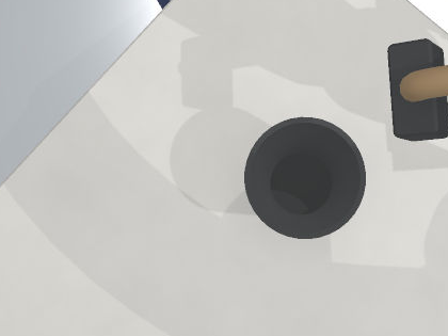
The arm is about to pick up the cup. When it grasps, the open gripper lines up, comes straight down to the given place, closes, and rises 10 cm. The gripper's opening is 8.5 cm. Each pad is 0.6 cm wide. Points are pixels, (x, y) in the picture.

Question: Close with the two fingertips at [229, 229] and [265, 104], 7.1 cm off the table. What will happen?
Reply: A finger catches its edge, and pushes it aside.
